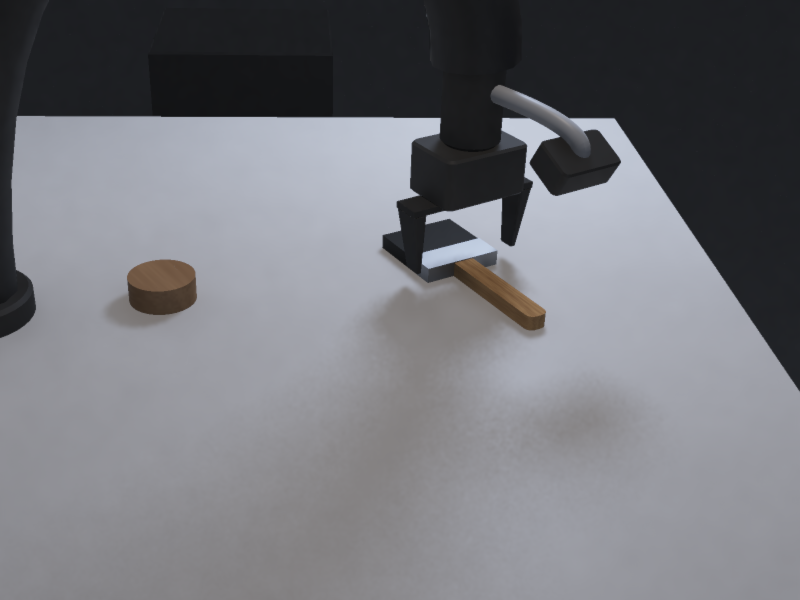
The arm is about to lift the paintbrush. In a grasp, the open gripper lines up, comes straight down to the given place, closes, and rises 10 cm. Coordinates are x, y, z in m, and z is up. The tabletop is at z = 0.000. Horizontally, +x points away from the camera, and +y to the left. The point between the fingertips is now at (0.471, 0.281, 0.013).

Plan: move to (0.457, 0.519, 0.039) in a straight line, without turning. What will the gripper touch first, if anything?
Nothing
